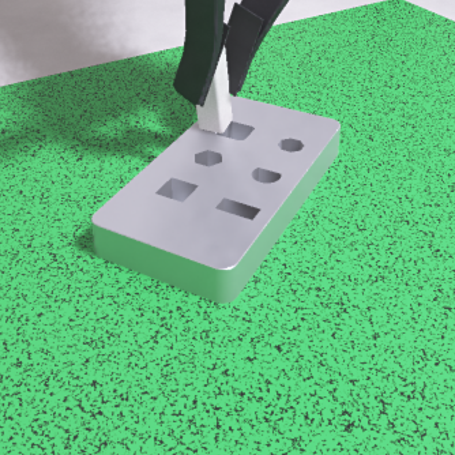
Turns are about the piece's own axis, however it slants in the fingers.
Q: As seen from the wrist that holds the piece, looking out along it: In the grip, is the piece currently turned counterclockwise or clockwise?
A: Counterclockwise
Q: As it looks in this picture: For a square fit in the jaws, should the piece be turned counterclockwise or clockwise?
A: Clockwise
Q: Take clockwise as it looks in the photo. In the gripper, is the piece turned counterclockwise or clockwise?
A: Counterclockwise
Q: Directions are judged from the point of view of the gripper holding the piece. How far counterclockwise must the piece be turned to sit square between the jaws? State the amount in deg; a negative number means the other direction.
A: -16
